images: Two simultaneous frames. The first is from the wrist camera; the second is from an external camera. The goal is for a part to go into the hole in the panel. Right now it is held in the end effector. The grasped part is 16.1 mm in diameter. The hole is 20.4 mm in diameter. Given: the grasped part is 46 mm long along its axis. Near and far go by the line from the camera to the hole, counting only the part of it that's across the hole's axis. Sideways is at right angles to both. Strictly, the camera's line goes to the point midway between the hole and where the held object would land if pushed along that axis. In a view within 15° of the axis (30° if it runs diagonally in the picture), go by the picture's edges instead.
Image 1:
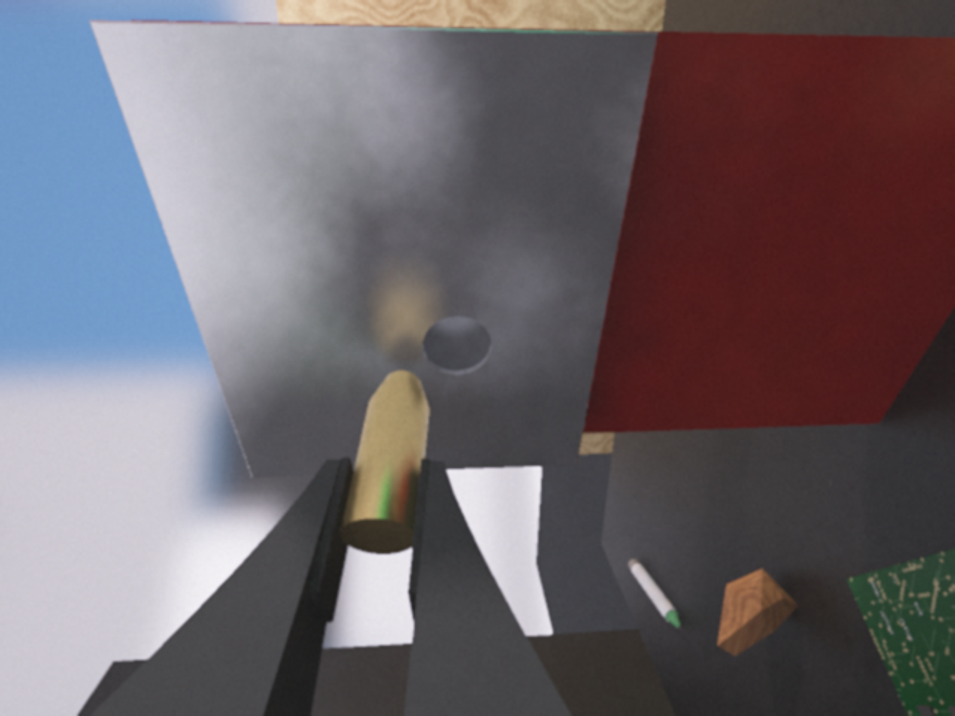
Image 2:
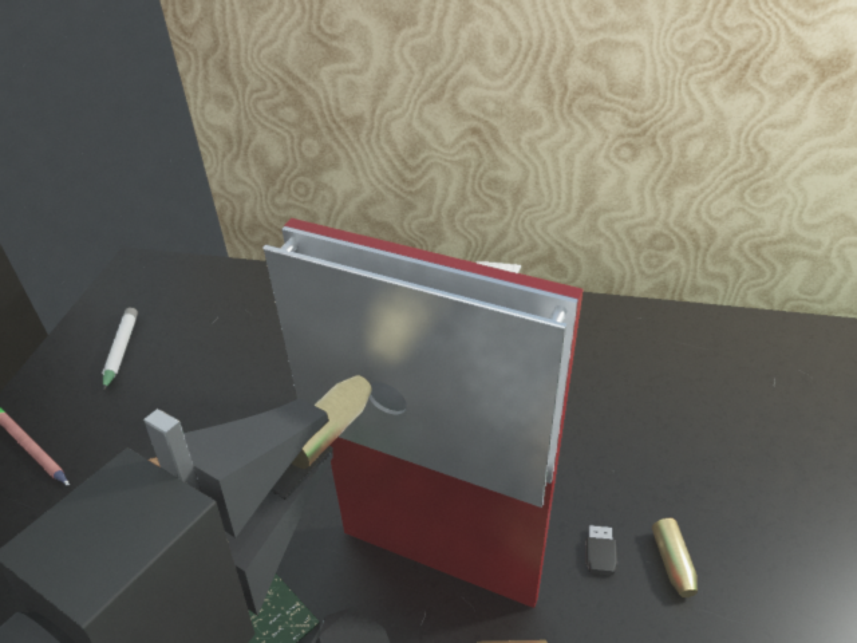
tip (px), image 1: (403, 383)
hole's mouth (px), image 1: (457, 346)
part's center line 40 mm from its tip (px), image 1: (382, 512)
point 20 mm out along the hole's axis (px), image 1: (459, 388)
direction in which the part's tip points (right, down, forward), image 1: [0.00, -0.68, 0.74]
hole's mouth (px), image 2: (386, 398)
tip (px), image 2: (362, 385)
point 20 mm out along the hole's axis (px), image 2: (366, 430)
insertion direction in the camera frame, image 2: [0.41, -0.62, 0.67]
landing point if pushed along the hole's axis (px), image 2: (371, 371)
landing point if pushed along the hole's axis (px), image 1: (404, 365)
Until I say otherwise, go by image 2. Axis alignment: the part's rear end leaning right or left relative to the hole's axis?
left
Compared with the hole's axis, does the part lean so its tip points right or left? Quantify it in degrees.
right, 9°
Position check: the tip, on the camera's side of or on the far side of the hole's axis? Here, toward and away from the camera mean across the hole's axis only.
camera's side
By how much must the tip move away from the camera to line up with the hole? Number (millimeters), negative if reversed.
11.3
